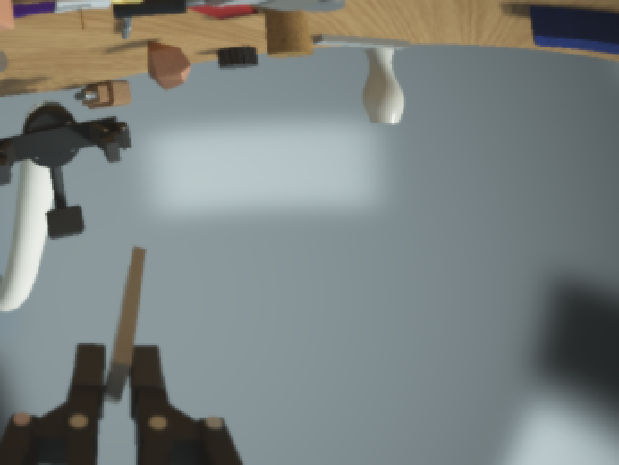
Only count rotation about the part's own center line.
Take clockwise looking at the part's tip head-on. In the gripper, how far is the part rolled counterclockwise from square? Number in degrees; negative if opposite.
10.3

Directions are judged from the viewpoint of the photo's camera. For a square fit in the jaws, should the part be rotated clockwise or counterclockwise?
Counterclockwise

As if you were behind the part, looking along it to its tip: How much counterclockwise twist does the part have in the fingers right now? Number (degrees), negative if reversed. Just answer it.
-10.3
